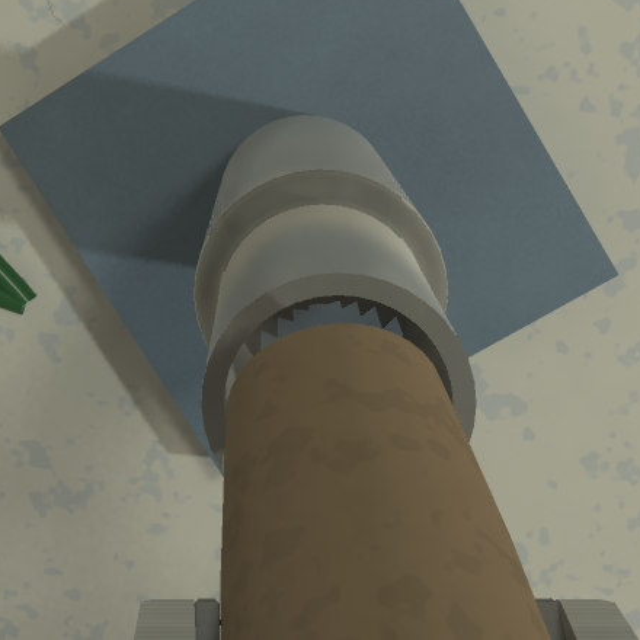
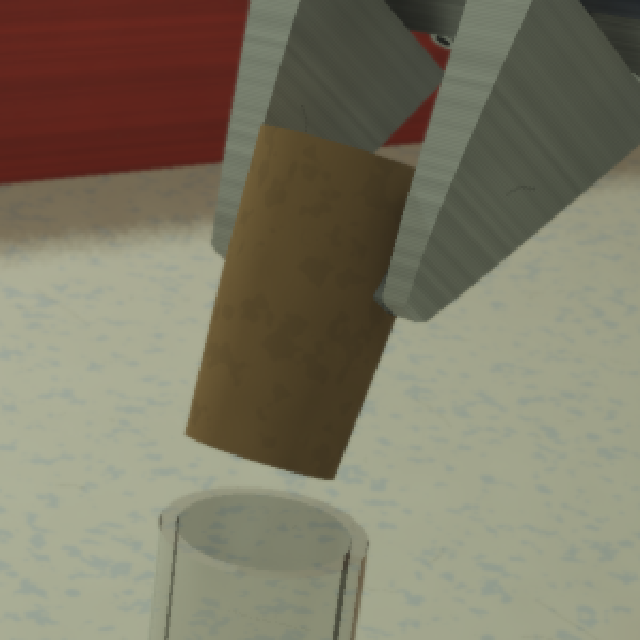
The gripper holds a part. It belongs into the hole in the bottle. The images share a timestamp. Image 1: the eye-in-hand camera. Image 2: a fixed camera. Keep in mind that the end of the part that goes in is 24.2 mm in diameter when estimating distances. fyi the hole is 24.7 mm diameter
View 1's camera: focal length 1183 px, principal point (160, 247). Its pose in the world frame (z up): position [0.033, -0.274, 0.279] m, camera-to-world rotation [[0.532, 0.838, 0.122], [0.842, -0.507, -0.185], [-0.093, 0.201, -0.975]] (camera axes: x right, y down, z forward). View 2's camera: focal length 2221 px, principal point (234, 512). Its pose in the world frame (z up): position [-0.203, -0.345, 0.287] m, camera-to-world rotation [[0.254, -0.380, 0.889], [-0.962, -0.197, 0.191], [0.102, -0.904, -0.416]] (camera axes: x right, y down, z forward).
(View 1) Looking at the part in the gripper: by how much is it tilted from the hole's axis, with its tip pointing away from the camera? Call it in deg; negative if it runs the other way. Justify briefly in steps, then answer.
Tip at (334, 411)
20 mm back along its center line: (364, 567)
If it were straight, that would be at (347, 494)
The difference has a component of 81.5 px away from the camera
At about 11.37 px/mm, that's 81.5 / 11.37 = 7.2 mm
Its rear end leans asin(7.2 / 20) = 21° that way, so its tip points toward the camera
Answer: -21
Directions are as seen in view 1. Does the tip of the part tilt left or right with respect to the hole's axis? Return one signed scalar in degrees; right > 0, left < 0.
-1
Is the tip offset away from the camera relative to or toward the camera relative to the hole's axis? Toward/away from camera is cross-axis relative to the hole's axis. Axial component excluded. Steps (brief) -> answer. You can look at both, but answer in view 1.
View 1: tip at (334, 411), hole at (337, 405)
View 2: tip at (259, 456), hole at (263, 531)
Let g be the gap along the axis, d the offset away from view 1's camera, and s the offset to the right in view 1
s ≈ -0.4 mm
In view 1 it looks 0.6 mm out along the axis: 0.33 g + 0.94 d = 0.6
In view 2 it looks 10.0 mm out along the axis: 0.91 g + 0.35 d + 0.23 s = 10.0
Solving: g = 12.5 mm, d = -3.8 mm
Answer: toward
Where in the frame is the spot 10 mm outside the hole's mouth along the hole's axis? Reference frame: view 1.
(342, 438)
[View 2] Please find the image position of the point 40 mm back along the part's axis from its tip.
(346, 172)
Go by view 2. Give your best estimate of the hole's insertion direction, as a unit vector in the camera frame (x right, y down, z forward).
[-0.10, 0.90, 0.42]
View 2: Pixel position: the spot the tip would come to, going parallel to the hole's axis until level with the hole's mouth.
(249, 539)
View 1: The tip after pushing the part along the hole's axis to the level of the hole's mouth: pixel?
(328, 372)
